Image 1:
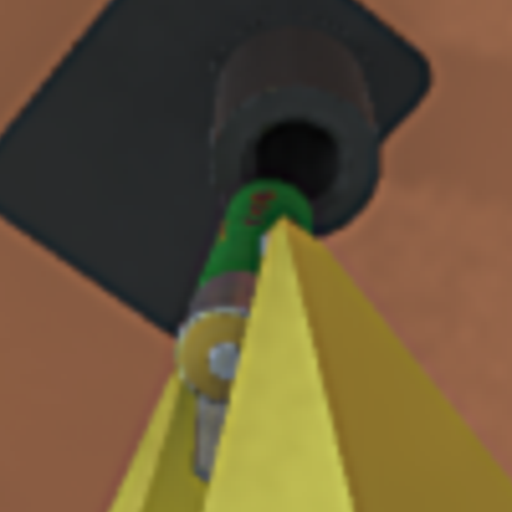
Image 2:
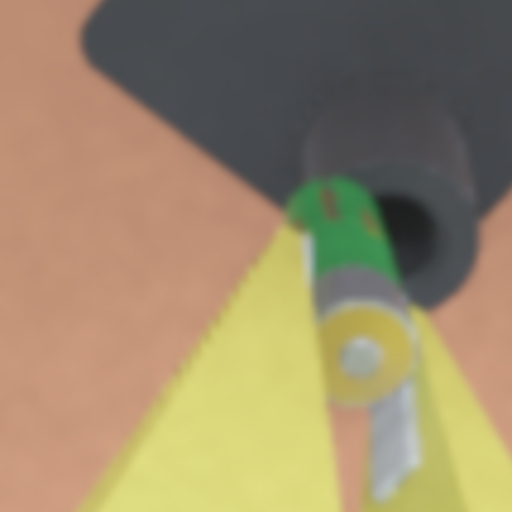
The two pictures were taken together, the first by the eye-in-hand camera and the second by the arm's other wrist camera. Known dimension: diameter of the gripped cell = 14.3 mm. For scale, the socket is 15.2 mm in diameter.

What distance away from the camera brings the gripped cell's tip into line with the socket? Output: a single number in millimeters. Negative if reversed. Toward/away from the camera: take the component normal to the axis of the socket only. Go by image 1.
-9.1

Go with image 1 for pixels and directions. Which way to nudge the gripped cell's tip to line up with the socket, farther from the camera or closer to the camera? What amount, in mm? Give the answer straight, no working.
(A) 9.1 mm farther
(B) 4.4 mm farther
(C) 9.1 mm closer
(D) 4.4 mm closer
C

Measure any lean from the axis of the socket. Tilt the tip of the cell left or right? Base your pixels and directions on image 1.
Left

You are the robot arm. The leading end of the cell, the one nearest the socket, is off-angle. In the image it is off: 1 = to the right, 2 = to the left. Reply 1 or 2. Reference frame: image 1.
1

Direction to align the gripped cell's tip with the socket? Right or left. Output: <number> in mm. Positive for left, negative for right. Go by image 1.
-4.7

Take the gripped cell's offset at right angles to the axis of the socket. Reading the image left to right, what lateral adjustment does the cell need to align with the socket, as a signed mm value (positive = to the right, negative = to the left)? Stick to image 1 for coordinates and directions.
+4.7 mm

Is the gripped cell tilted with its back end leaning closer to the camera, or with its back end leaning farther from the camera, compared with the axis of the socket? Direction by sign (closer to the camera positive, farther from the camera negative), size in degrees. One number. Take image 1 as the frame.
4.7

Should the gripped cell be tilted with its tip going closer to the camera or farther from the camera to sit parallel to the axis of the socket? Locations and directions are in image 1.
Closer
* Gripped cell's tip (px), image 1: (270, 220)
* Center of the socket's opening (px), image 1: (296, 166)
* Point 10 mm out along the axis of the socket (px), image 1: (298, 191)
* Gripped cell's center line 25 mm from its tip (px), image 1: (251, 281)
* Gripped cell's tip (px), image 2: (330, 221)
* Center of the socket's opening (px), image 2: (390, 243)
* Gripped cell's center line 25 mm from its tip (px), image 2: (343, 281)
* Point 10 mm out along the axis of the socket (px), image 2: (392, 274)
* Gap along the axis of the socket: 1.1 mm
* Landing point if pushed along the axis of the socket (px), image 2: (330, 218)
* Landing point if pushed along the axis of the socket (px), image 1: (270, 217)

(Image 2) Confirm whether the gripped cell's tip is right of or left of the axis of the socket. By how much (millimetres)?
9.1 mm left

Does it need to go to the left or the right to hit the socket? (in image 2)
right

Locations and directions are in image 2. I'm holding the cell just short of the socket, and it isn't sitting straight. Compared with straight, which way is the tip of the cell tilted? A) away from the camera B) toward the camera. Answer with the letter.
A
